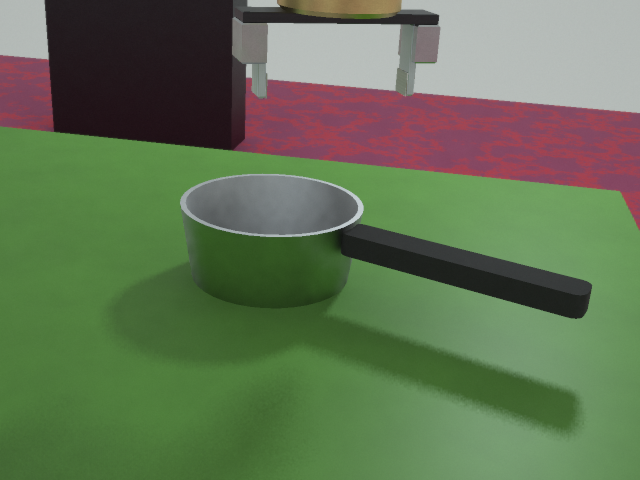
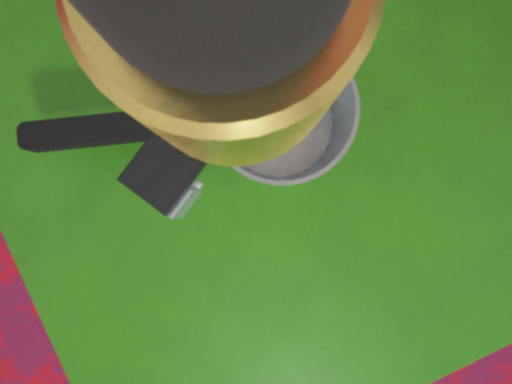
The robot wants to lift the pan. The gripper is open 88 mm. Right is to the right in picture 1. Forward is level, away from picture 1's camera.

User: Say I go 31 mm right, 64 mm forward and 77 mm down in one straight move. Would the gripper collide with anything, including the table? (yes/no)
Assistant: yes
